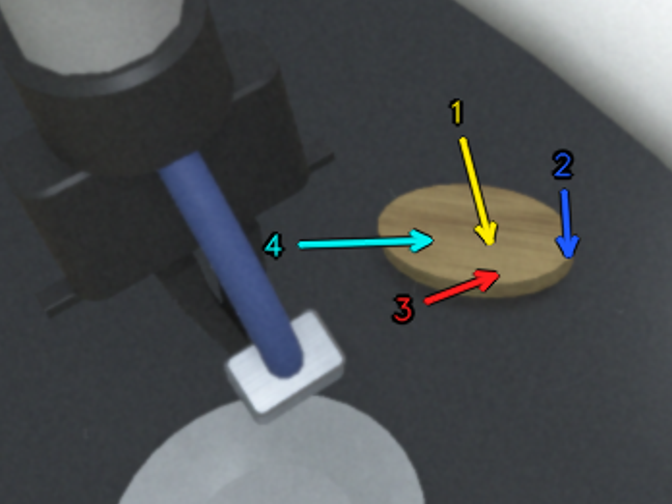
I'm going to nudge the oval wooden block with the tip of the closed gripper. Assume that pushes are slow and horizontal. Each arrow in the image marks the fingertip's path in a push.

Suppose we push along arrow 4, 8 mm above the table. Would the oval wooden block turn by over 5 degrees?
No.
